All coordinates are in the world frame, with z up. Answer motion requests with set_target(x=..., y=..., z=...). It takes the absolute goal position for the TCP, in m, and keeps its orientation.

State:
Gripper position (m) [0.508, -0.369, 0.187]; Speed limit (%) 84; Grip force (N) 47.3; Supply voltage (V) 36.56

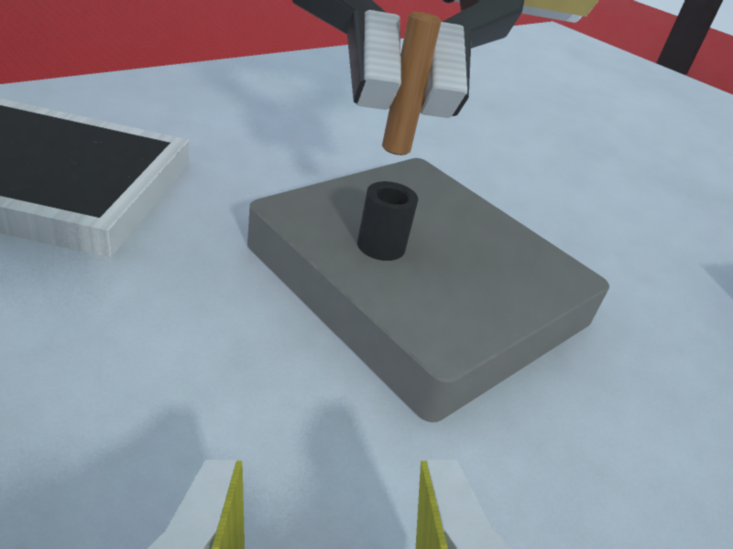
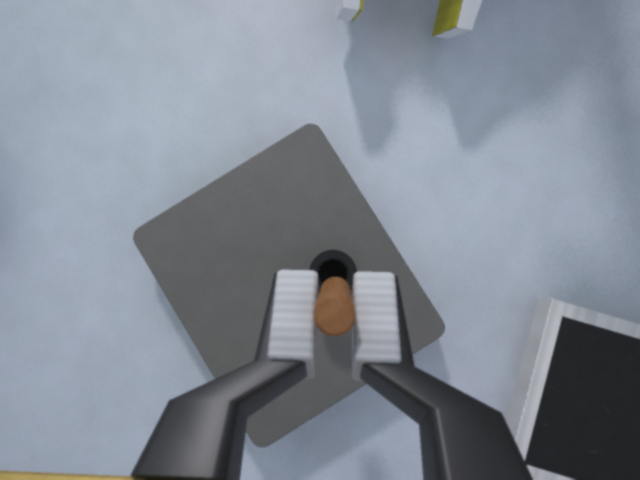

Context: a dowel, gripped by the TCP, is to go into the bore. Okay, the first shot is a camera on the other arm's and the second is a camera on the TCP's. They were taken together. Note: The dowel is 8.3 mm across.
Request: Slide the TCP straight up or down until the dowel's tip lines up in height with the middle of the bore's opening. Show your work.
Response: Now at [0.508, -0.369, 0.187]
Move by [0.000, 0.000, -0.012]
x: 0.508 + 0.000 = 0.508
y: -0.369 + 0.000 = -0.369
z: 0.187 - 0.012 = 0.175
=> set_target(x=0.508, y=-0.369, z=0.175)
